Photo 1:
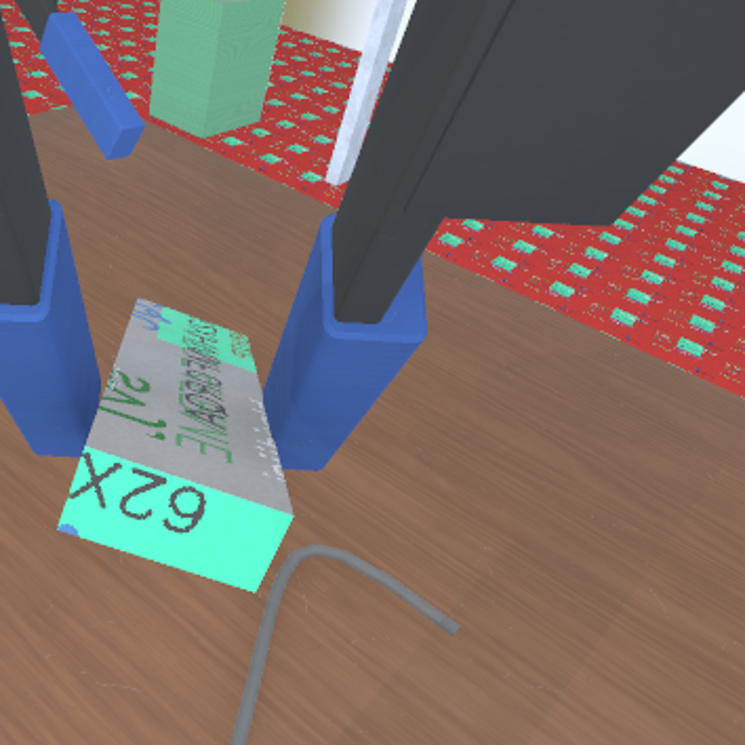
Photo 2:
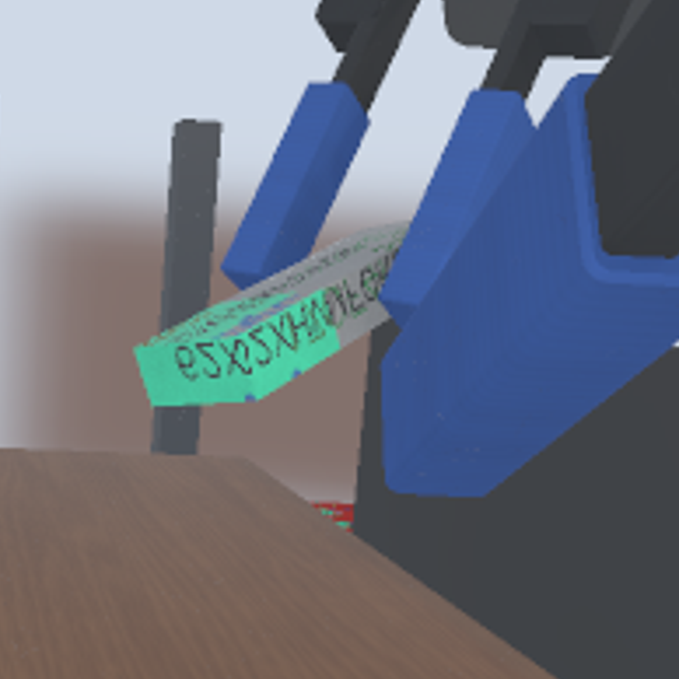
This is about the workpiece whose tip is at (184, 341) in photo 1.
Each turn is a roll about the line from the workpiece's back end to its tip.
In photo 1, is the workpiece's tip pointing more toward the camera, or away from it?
away
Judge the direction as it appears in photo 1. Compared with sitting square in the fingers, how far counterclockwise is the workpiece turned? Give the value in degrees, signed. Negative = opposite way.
-17
